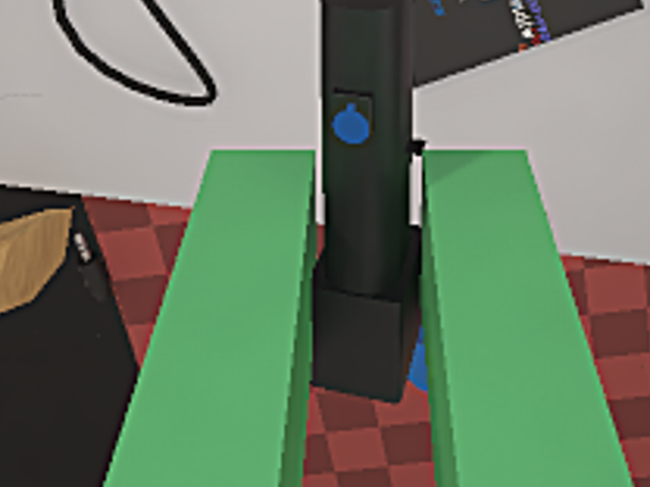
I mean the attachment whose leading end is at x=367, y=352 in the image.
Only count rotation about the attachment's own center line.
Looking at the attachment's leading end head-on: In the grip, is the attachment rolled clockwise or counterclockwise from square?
Counterclockwise
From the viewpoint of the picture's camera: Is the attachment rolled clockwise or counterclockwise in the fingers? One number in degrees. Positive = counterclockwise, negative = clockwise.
-14.2
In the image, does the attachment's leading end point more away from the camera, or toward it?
Away
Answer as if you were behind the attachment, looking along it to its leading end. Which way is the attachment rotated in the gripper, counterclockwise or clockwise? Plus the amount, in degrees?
Clockwise, 14.2°
